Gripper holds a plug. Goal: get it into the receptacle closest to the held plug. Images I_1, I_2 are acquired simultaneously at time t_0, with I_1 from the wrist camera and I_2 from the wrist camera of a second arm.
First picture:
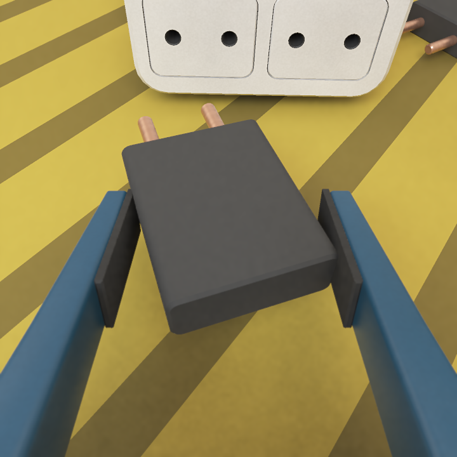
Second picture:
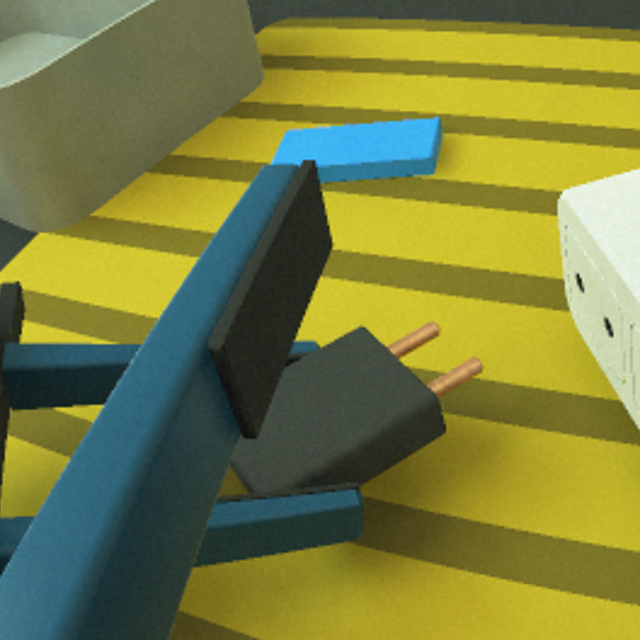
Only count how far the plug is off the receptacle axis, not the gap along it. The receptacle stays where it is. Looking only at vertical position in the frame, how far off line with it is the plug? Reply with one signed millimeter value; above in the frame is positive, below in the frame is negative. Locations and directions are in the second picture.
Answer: +0.7 mm
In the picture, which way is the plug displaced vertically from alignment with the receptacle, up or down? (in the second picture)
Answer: Up
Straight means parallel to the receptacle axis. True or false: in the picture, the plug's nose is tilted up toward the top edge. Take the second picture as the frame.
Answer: True
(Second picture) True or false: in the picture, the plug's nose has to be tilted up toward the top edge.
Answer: False
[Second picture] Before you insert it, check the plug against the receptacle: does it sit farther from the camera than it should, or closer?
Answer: Farther
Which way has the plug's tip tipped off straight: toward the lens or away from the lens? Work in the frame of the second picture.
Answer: Away from the lens, by 15°.
